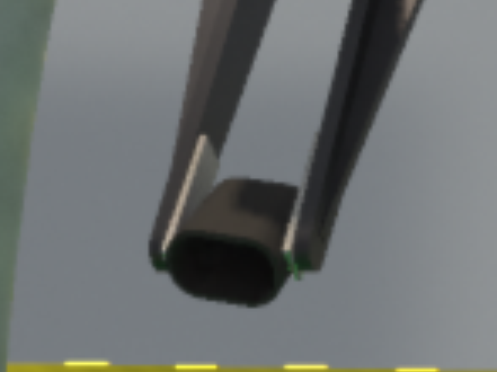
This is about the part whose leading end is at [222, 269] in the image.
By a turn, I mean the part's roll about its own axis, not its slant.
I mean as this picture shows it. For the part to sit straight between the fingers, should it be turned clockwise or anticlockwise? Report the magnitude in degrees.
10° anticlockwise
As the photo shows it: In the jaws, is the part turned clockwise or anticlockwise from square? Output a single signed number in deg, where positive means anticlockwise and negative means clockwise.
-10
